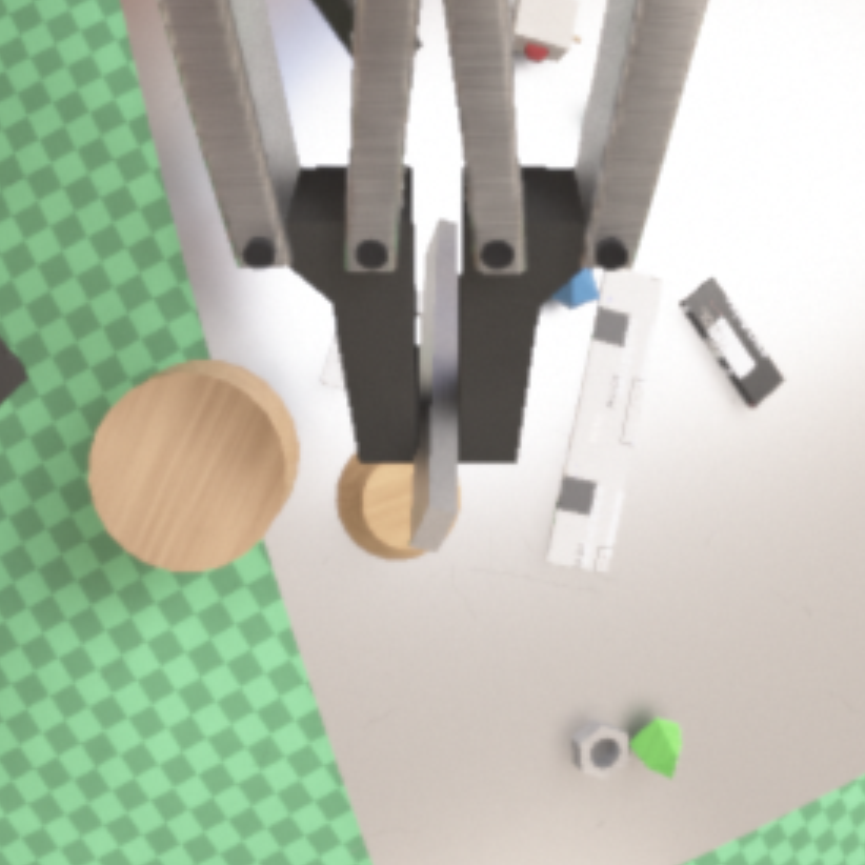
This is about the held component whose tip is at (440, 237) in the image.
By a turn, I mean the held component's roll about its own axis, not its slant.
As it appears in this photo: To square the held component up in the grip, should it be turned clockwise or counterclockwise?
counterclockwise
